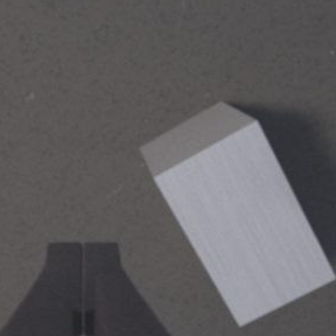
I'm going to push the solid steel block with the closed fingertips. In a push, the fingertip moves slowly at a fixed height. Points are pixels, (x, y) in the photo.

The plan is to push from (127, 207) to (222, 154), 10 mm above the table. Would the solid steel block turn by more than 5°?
Yes
